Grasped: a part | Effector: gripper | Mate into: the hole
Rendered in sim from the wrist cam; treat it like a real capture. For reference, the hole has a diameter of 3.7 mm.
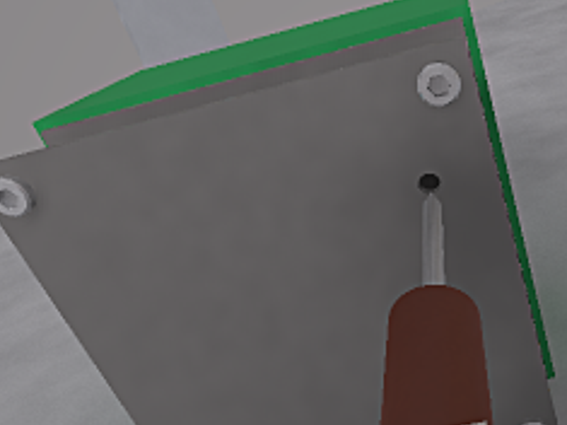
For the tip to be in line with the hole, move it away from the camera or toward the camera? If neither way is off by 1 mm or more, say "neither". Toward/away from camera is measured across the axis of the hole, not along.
neither

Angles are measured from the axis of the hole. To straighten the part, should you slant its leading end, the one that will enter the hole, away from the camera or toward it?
away

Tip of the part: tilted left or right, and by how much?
Left by 2°

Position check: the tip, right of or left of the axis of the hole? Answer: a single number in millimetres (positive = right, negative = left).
+0.4
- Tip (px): (431, 193)
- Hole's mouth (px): (429, 183)
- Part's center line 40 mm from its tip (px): (435, 369)
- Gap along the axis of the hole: 5.4 mm
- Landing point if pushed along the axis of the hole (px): (432, 181)
